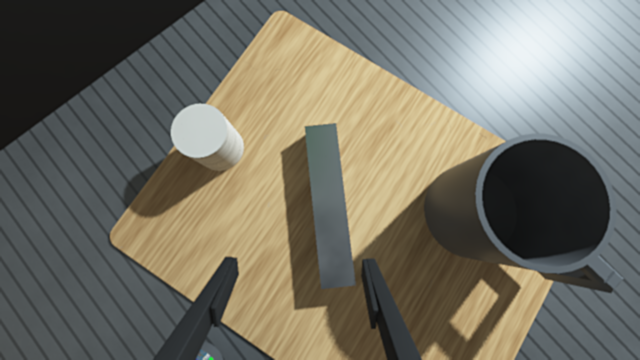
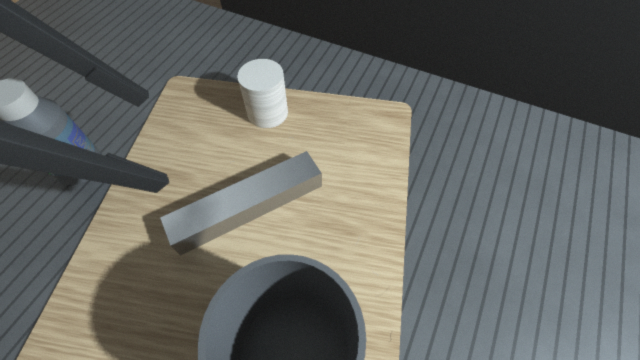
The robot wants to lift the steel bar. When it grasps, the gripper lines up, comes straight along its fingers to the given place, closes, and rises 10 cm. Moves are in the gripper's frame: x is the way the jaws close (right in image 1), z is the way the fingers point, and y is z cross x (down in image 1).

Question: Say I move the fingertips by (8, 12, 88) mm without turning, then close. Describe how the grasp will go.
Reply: It's held firmly, and lifts cleanly.

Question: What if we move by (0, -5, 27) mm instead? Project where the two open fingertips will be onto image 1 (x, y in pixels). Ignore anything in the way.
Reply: (249, 230) and (356, 232)

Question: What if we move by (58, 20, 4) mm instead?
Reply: (347, 293) and (462, 294)
